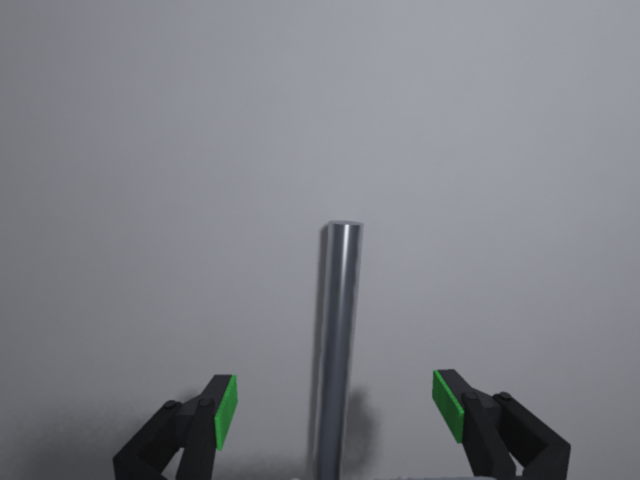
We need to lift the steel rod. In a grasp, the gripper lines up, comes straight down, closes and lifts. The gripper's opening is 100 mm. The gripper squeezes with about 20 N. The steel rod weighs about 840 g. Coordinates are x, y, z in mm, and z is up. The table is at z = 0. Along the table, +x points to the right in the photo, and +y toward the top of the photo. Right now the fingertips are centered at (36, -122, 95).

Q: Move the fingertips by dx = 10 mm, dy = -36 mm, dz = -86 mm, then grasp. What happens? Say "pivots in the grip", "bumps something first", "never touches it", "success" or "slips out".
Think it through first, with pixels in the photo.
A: Open fingertips: (276, 361) and (403, 358)
Their height above the table: 9 mm
Way in: clear.
The fingers overlap it by 16 mm from their tips.
Width at the pads: 25 mm
Once gripped, the pads press on it head-on.
Weight: about 840 g
Center of mass: (336, 356), 5 mm horizontally from the middle of where it's gripped
The pads can hold that.
Answer: success
